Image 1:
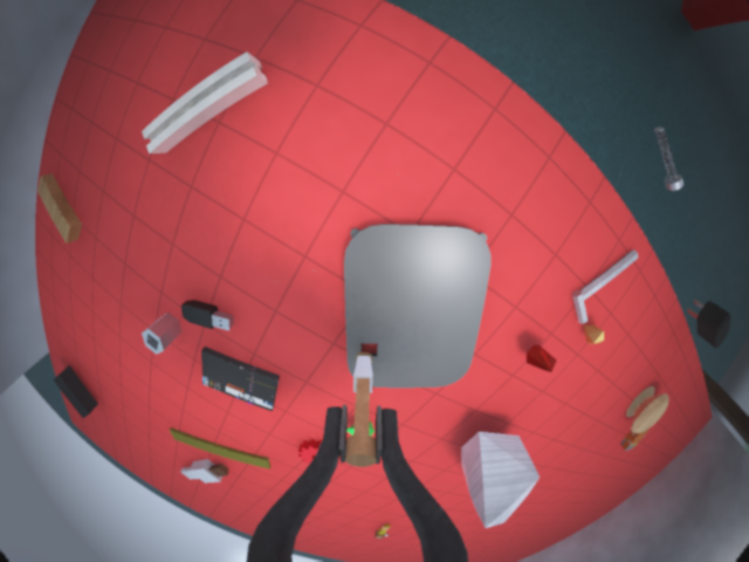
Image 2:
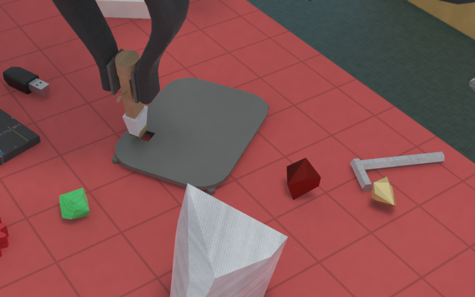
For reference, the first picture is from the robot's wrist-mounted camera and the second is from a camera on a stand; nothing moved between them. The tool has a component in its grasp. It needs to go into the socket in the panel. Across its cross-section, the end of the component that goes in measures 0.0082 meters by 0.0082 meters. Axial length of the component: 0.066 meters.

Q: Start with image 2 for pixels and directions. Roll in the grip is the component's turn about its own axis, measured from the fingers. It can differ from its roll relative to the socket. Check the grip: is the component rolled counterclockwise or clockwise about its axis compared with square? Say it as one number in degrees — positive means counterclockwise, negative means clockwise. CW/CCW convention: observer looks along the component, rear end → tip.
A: 0
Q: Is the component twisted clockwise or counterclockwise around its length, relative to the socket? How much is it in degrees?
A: clockwise, 2°
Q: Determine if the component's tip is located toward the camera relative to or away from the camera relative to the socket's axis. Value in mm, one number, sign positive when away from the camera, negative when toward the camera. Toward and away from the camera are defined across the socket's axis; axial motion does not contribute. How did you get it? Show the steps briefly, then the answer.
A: Image 2: tip at (138, 136), socket at (145, 135)
Image 1: tip at (364, 354), socket at (369, 350)
Let g be the gap along the axis, d the offset away from image 2's camera, and s the offset to the right in image 2
s ≈ -4.2 mm
In image 2 it looks -0.2 mm out along the axis: 0.77 g + 0.63 d = -0.2
In image 1 it looks 2.8 mm out along the axis: 0.59 g - 0.68 d - 0.44 s = 2.8
Solving: g = 0.5 mm, d = -1.0 mm
Answer: -1.0
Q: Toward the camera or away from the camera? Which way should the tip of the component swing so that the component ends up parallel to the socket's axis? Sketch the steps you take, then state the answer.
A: If it were straight, the component would be seen about 51° from end-on
It's seen about 42° from end-on
Its rear end leans 51 - 42 = 9° toward the camera, so its tip points away from the camera
Answer: toward
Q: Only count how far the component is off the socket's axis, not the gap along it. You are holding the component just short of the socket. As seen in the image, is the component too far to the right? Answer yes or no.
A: No
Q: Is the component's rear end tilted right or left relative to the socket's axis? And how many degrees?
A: left, 3°
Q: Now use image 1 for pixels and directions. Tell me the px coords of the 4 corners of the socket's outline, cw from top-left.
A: (361, 343), (377, 343), (377, 356), (361, 356)
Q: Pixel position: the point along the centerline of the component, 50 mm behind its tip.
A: (361, 429)
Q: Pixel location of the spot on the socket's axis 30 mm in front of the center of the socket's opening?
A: (367, 385)
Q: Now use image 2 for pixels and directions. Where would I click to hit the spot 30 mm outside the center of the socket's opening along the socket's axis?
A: (143, 97)
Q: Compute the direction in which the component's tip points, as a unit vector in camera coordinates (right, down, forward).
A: [0.00, 0.65, 0.76]
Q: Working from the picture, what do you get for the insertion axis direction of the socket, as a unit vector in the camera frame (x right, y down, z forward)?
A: [-0.04, 0.76, 0.65]
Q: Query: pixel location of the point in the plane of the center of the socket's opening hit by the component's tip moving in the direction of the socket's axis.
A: (138, 136)
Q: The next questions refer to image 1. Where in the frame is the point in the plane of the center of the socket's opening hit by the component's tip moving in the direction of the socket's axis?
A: (364, 354)
